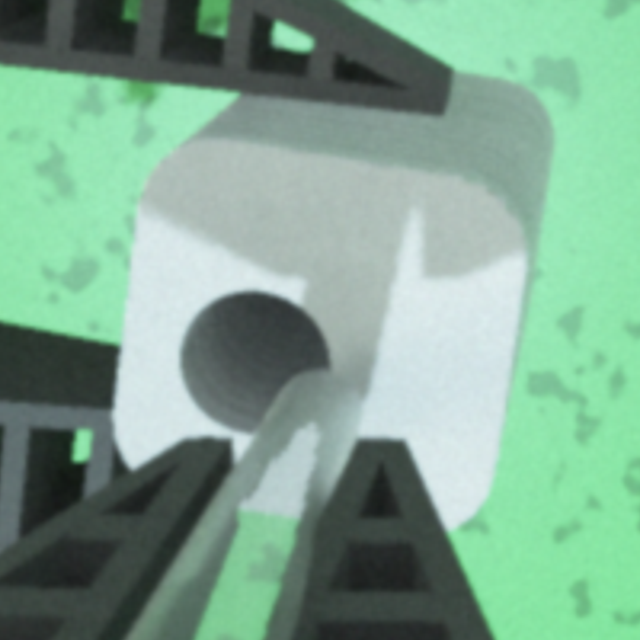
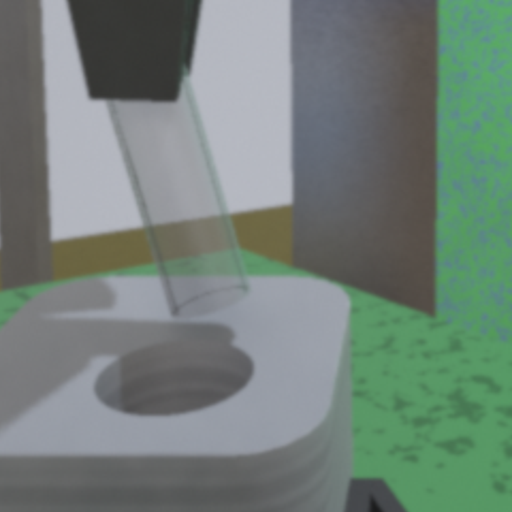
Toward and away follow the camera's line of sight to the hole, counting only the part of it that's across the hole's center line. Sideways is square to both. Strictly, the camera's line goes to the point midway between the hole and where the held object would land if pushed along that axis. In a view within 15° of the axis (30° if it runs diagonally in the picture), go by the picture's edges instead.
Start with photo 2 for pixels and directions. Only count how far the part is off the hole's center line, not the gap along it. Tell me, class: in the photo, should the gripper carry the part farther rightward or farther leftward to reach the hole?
It should carry it farther leftward.

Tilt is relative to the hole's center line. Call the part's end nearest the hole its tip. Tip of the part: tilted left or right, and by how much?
Right by 12°

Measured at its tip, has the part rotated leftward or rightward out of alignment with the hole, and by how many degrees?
Rightward, 12°

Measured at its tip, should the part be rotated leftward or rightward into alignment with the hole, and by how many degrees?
Leftward, 12°

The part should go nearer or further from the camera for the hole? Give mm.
Nearer, 6.3 mm.

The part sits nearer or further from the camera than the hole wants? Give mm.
Further, 6.3 mm.

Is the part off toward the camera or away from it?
away

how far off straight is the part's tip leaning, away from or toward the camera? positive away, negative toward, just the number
-9°

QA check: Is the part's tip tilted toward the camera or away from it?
The tip is tilted 9° toward the camera.

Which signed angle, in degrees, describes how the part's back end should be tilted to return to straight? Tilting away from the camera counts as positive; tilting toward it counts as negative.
-9°
